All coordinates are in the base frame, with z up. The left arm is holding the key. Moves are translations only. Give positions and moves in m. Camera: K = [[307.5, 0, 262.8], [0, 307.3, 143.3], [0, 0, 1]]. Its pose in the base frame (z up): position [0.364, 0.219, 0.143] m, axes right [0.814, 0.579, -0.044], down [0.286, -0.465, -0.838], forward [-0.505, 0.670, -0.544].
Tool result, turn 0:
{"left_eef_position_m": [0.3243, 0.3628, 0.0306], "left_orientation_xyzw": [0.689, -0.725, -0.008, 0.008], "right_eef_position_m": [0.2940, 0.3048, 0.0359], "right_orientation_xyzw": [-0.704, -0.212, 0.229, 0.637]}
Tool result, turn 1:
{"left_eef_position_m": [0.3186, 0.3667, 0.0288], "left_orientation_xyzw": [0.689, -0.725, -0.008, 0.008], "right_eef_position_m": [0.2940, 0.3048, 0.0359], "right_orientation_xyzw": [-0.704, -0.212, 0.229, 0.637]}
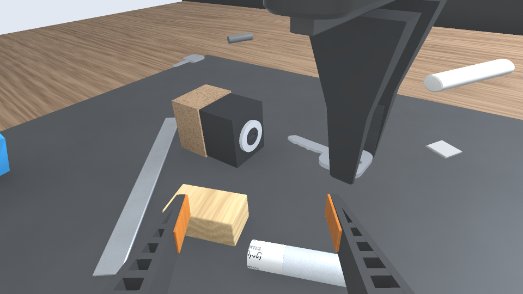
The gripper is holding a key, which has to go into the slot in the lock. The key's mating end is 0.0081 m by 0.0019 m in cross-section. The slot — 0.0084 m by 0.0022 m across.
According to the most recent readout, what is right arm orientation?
[-0.704, -0.212, 0.229, 0.637]

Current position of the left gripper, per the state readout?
[0.3186, 0.3667, 0.0288]

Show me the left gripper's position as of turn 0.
[0.3243, 0.3628, 0.0306]
